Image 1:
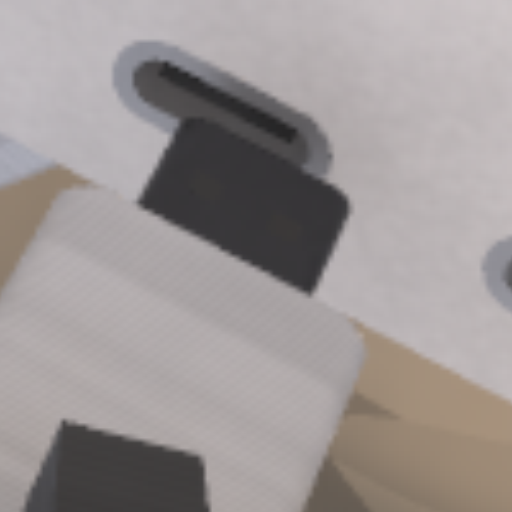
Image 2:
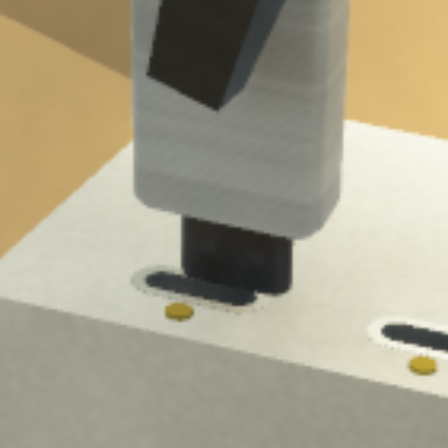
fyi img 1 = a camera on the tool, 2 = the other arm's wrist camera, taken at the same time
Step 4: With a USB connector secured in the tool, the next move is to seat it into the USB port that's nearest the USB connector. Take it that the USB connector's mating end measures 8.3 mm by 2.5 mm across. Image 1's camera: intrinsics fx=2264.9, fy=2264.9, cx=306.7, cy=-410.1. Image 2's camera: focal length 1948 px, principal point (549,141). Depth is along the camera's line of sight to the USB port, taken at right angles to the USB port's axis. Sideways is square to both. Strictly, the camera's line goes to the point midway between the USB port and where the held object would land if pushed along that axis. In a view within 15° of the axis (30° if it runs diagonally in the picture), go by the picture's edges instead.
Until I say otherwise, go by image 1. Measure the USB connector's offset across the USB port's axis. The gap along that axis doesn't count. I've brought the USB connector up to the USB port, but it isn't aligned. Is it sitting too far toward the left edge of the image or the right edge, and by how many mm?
The right edge, 2.7 mm
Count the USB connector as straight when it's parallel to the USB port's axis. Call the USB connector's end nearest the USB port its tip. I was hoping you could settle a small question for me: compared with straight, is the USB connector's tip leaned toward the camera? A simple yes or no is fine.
Yes
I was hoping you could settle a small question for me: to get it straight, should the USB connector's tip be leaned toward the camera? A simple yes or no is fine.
No
